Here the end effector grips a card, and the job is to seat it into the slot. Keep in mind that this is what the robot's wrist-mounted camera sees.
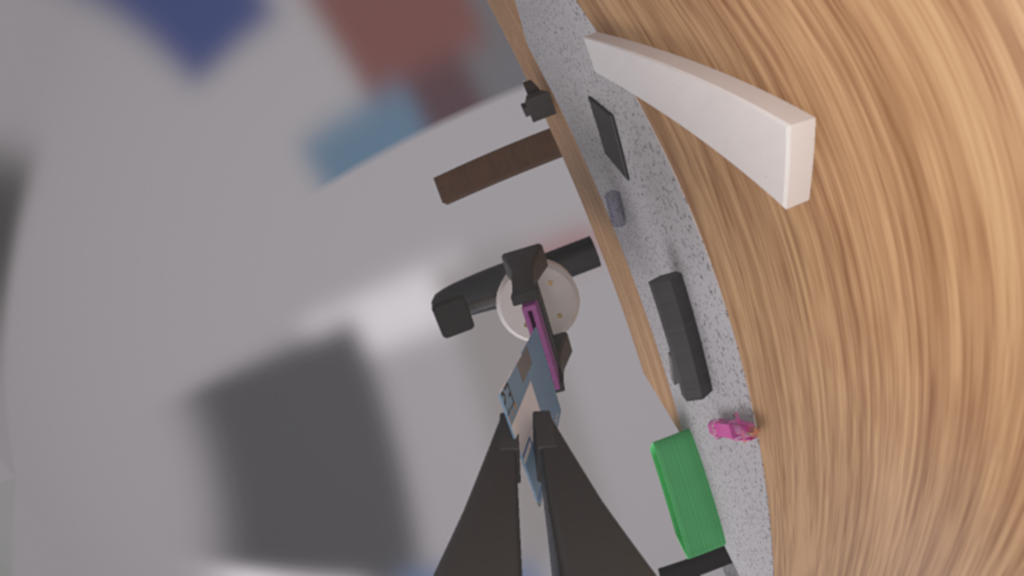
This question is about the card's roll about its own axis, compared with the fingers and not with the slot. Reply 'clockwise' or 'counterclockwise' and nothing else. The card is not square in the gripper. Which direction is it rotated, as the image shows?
counterclockwise
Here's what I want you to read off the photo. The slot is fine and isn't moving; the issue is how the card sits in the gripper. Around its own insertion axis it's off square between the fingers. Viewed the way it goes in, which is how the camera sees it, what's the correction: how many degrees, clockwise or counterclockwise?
14.9 degrees clockwise
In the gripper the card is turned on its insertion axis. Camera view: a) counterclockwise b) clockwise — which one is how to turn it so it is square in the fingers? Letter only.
b
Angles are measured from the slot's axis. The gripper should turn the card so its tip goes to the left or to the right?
So the tip goes to the left.
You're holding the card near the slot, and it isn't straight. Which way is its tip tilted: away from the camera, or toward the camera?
away
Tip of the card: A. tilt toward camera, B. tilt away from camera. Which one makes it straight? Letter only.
A
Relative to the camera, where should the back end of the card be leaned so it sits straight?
Away from the camera
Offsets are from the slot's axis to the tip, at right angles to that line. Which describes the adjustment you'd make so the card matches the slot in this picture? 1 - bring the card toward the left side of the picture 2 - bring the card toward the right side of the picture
1
